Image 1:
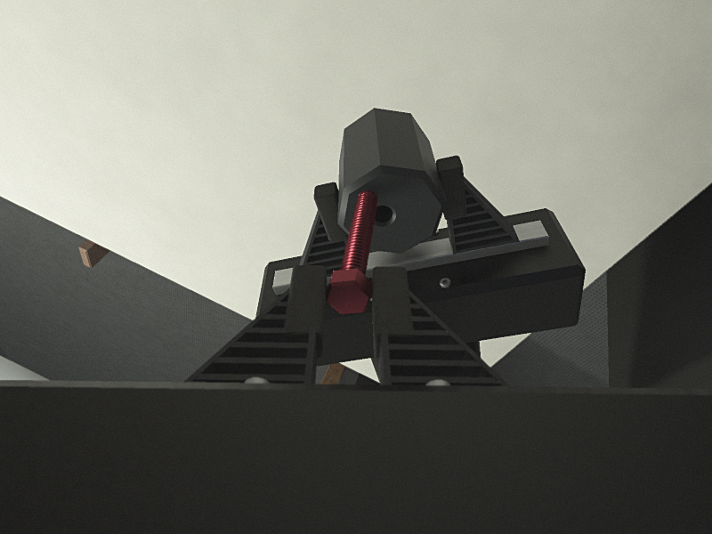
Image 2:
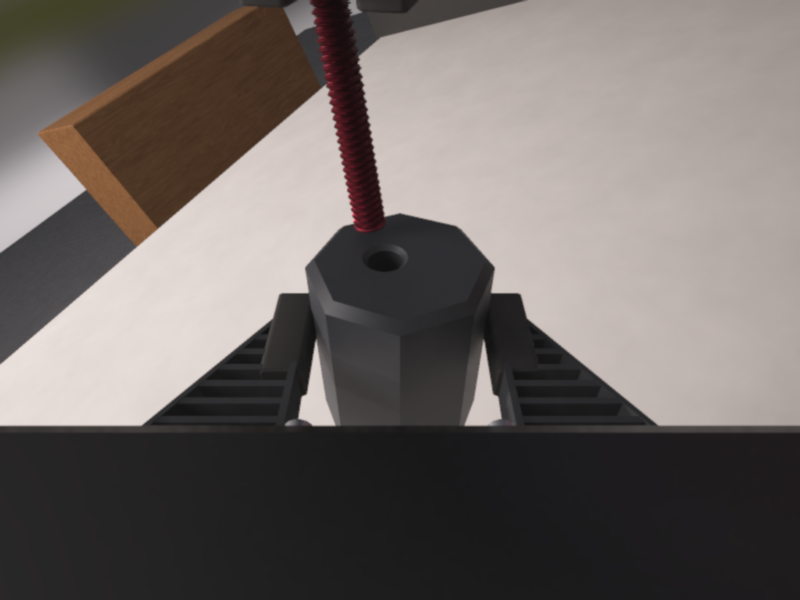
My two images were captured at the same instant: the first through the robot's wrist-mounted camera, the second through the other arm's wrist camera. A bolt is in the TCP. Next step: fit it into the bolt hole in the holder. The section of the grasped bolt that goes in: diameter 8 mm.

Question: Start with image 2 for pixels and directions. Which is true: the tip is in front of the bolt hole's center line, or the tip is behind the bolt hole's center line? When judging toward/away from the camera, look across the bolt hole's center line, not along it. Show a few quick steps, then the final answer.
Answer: Image 2: tip at (370, 225), bolt hole at (385, 257)
Image 1: tip at (367, 198), bolt hole at (382, 215)
Let g be the gap along the axis, d the offset away from image 2's camera, and s the offset to the right in image 2
s ≈ -3.2 mm
In image 2 it looks 7.9 mm out along the axis: 0.79 g + 0.61 d + 0.01 s = 7.9
In image 1 it looks -7.0 mm out along the axis: 0.59 g - 0.8 d - 0.14 s = -7.0
Solving: g = 1.8 mm, d = 10.7 mm
Answer: behind
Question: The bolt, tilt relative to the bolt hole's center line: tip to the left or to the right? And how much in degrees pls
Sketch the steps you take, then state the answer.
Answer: Tip at (370, 225)
30 mm back along its center line: (347, 99)
If it were straight, that would be at (364, 102)
The difference has a component of 17.3 px to the left
At about 4.85 px/mm, that's 17.3 / 4.85 = 3.6 mm
Its back end leans asin(3.6 / 30) = 7° that way, so its tip points to the right
Answer: 7° right
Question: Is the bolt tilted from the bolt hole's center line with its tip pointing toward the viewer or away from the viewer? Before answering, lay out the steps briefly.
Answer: If it were straight, the bolt would be seen about 56° from end-on
It's seen about 62° from end-on
Its back end leans 62 - 56 = 6° away from the viewer, so its tip points toward the viewer
Answer: toward
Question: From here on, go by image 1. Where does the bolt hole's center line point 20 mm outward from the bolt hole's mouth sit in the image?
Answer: (385, 248)
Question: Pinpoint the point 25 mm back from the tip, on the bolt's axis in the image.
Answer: (360, 237)
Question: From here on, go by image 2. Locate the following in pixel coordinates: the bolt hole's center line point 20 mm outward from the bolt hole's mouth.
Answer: (383, 179)
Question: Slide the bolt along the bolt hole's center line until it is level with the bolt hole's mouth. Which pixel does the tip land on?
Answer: (370, 231)
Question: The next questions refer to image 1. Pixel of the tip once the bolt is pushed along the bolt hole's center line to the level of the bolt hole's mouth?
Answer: (367, 196)
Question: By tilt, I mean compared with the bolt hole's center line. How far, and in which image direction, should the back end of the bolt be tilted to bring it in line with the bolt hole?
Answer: 8° to the right
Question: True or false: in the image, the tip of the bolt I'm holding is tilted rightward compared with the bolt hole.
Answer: True
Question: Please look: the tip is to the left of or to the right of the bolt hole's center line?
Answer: left
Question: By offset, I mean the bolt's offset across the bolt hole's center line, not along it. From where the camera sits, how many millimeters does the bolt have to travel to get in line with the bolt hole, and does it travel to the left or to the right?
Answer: 5.2 mm, to the right
